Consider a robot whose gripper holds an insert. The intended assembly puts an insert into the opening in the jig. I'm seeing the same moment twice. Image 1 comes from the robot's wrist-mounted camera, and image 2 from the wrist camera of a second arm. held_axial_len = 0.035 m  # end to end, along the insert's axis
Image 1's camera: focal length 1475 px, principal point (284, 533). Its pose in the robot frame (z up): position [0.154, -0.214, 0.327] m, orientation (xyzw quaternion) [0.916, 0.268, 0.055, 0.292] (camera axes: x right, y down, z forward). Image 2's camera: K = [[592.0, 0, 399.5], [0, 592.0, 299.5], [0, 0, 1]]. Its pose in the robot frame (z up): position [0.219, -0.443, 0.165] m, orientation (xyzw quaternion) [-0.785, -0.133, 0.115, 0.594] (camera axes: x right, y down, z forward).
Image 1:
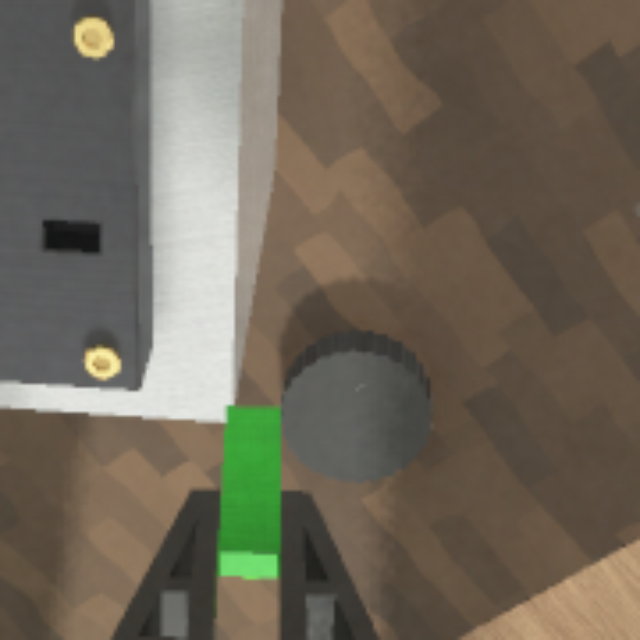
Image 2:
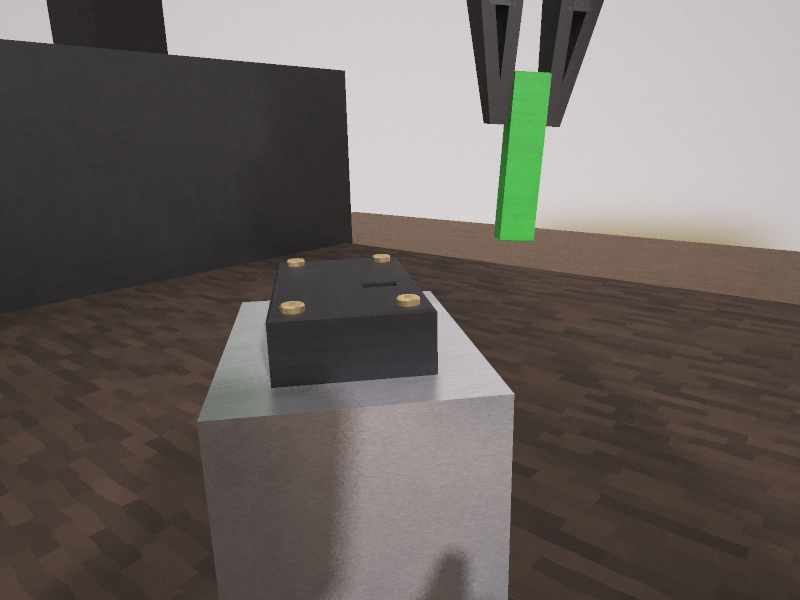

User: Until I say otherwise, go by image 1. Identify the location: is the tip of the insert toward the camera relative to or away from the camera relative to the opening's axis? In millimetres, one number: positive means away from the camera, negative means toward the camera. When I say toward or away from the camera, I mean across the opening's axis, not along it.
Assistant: 13

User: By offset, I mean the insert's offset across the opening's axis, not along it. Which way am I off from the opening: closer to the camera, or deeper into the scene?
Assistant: Deeper into the scene.

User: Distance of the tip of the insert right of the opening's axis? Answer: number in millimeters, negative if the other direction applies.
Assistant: 32

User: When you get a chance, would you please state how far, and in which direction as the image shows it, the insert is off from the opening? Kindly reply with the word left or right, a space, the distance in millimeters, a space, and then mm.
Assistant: right 32 mm

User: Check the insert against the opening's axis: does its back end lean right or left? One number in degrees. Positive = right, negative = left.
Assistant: 4

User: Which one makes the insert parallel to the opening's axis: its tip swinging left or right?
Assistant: Right

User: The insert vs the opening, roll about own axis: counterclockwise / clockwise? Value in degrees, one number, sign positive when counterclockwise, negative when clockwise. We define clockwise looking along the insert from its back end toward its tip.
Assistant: 0
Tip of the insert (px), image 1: (252, 418)
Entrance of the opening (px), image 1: (71, 237)
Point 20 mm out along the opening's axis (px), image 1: (45, 297)
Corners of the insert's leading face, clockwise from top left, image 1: (226, 405), (280, 406), (279, 431), (225, 429)
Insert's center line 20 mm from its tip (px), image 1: (250, 497)
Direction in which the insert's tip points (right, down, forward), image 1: [0.00, -0.59, 0.81]
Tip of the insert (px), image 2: (513, 239)
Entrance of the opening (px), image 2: (379, 284)
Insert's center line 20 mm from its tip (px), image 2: (522, 146)
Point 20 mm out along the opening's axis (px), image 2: (376, 204)
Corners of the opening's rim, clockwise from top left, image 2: (362, 283), (393, 281), (396, 285), (364, 287)
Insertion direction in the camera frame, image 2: [0.02, 0.96, 0.27]
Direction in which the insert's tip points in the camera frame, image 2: [-0.04, 0.96, 0.29]
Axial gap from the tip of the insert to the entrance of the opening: 13 mm
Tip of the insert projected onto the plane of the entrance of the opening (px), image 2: (511, 297)
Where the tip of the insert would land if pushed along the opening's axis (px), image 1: (259, 373)
